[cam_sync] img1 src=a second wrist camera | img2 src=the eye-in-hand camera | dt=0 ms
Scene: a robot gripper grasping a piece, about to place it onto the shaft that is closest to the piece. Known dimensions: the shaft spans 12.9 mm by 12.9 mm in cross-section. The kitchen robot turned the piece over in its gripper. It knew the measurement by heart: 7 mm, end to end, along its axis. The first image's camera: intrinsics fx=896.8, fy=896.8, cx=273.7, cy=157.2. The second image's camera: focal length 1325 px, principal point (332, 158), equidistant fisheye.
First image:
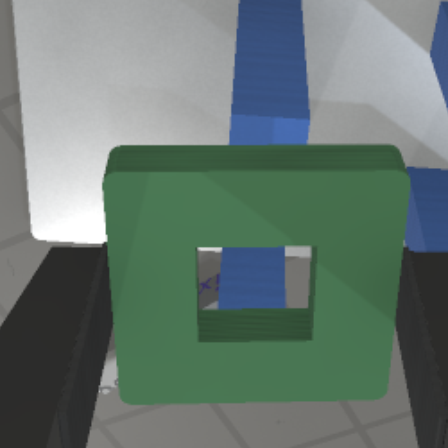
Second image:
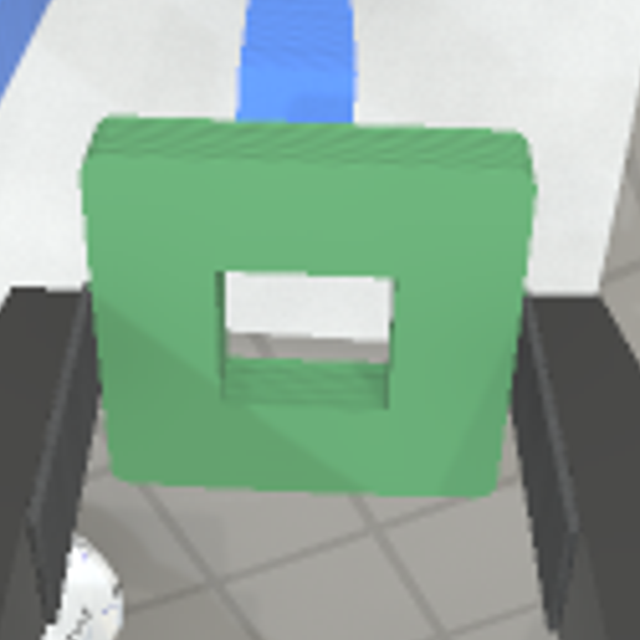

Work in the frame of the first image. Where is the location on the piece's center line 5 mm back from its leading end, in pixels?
(255, 286)

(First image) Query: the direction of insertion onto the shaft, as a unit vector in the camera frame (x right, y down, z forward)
[0.00, -0.55, 0.83]

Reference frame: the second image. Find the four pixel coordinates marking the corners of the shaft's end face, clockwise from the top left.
(239, 66), (357, 75), (346, 179), (233, 171)

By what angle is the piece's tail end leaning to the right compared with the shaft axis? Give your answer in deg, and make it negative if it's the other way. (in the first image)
3

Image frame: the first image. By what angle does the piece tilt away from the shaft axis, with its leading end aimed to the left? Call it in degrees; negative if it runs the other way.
3

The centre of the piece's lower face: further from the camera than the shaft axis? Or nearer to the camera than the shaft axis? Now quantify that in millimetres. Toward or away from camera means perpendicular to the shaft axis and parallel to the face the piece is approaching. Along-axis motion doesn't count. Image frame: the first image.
2.2 mm nearer

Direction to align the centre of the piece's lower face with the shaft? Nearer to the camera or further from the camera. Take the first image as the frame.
further

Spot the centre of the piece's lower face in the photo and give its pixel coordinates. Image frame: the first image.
(254, 263)

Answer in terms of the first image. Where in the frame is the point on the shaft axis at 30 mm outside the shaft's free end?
(266, 268)

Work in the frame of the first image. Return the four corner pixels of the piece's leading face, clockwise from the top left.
(107, 144), (402, 143), (378, 365), (124, 370)

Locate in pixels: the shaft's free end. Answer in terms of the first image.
(267, 150)

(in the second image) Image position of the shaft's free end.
(294, 124)

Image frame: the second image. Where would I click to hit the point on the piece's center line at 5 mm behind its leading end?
(305, 330)

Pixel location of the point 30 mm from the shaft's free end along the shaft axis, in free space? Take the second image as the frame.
(289, 266)

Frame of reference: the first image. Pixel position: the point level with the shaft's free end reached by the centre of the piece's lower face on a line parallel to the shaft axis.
(257, 138)

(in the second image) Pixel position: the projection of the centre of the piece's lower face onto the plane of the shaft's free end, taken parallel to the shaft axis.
(309, 142)

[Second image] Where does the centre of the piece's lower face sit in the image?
(308, 296)

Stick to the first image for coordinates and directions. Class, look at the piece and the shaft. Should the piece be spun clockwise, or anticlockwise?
clockwise

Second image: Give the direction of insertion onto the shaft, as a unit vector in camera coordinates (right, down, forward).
[-0.01, -0.45, 0.89]

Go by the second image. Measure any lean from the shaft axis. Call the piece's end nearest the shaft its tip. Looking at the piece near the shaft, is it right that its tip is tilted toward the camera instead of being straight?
Yes

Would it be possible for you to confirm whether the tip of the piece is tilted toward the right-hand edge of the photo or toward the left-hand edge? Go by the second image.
It is tilted toward the right-hand edge.

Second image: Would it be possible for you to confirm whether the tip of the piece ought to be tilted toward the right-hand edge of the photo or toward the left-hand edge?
It ought to be tilted toward the left-hand edge.
